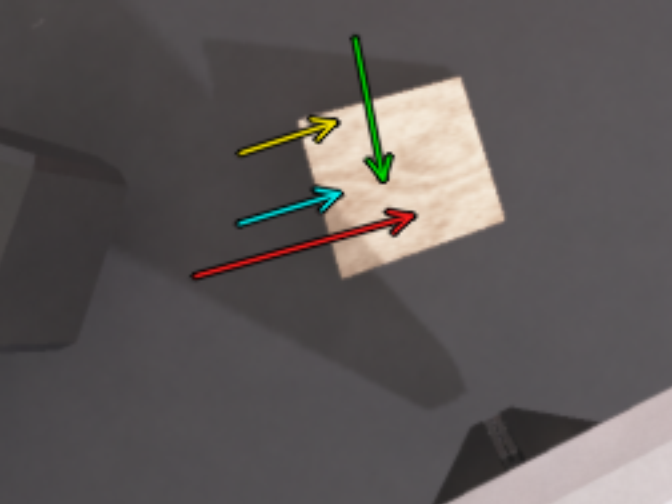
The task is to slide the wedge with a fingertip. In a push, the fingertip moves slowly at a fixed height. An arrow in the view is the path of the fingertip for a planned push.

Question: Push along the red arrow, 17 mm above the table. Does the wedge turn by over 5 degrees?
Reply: Yes.
